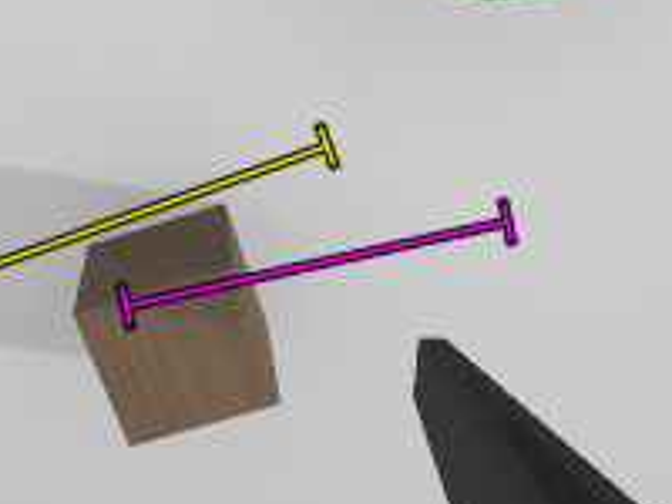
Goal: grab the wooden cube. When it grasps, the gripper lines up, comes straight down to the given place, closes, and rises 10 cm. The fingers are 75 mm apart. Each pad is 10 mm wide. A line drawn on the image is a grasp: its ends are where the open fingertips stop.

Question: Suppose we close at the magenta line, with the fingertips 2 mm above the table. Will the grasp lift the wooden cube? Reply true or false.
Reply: false
